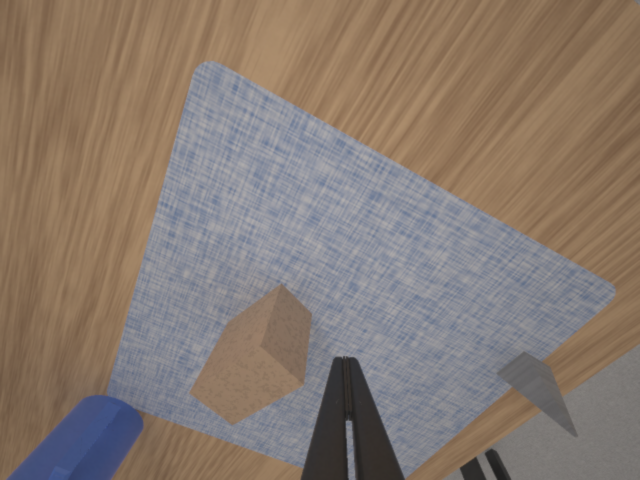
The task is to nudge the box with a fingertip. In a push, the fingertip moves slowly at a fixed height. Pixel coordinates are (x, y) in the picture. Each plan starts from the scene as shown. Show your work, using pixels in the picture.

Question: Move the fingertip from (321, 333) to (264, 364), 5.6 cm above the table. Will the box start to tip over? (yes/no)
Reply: Center of mass: (259, 347)
The push is 5.6 cm up, and the edge of the base is 3.2 cm past the center of mass.
Tipping takes table friction over about 0.6, and most tables have less.
Answer: no

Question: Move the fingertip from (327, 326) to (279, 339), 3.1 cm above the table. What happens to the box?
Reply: Center of mass: (259, 347)
The line of the push goes through the center of mass.
That leaves almost no lever to turn it.
Answer: It slides along with almost no turn.
